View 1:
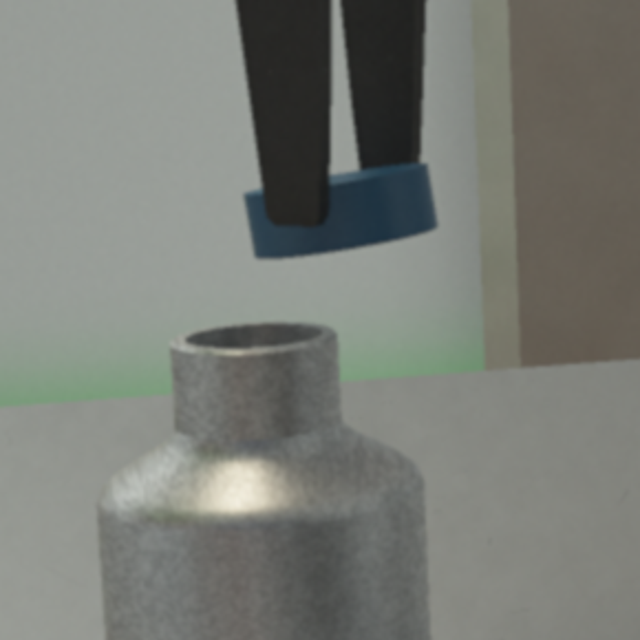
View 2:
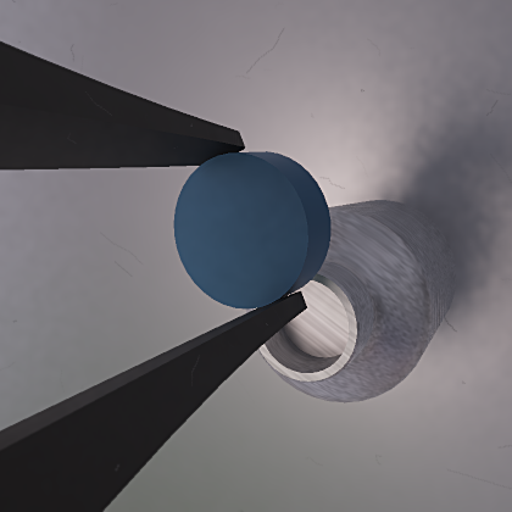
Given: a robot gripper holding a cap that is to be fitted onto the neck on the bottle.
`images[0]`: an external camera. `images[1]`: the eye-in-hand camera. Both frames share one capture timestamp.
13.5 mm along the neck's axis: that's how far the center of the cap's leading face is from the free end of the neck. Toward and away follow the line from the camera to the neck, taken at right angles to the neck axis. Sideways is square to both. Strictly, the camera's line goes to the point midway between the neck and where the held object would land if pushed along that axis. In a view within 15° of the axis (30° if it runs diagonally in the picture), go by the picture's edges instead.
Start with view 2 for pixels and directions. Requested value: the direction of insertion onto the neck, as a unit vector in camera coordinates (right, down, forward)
[0.31, -0.01, 0.95]

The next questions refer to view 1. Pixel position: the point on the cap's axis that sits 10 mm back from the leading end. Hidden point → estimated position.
(338, 191)

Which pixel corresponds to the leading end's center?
(347, 242)

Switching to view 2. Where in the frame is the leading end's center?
(264, 224)

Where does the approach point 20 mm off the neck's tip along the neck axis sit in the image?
(275, 345)

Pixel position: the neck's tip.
(303, 326)

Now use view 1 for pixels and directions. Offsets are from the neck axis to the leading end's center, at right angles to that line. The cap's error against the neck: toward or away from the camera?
Away

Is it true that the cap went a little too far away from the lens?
Yes

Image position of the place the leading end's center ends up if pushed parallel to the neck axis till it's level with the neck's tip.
(350, 311)

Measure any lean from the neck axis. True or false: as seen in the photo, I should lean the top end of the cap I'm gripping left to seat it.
False

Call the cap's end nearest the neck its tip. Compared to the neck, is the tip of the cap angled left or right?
Right.

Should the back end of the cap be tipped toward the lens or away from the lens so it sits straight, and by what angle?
Toward the lens, 3°

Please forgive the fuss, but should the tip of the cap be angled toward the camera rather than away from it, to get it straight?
No

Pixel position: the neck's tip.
(254, 335)

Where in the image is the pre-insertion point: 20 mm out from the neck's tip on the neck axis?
(248, 227)

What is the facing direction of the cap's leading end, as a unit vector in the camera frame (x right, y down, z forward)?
[0.15, 0.98, 0.12]

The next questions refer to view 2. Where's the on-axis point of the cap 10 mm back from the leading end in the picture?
(243, 229)

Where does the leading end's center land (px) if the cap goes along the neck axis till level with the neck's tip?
(284, 220)
